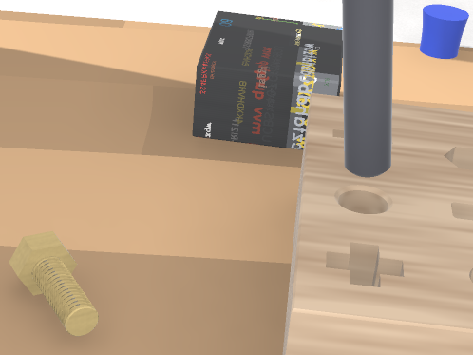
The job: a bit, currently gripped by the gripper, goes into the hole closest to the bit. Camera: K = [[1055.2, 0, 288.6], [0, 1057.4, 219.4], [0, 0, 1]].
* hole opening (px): (363, 199)
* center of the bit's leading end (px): (367, 167)
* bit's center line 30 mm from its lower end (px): (367, 43)
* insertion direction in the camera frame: [-0.11, 0.86, 0.51]
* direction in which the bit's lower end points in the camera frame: [0.04, 0.84, 0.54]
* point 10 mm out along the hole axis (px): (370, 159)
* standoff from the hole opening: 7 mm
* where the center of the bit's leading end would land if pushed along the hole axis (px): (363, 193)
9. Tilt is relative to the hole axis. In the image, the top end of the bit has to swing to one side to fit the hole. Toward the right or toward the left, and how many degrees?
Toward the right, 7.9°
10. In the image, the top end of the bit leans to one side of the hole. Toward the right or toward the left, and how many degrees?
Toward the left, 7.9°
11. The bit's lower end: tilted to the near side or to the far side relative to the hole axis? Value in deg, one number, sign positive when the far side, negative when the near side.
3.5
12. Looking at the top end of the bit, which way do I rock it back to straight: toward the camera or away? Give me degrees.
Away from the camera, 3.5°
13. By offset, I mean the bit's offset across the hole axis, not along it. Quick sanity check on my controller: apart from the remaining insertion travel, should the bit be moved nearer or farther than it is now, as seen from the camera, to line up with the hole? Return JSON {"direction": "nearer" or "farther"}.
{"direction": "nearer"}
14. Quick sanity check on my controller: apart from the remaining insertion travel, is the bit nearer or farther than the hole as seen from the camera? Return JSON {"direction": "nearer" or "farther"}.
{"direction": "farther"}
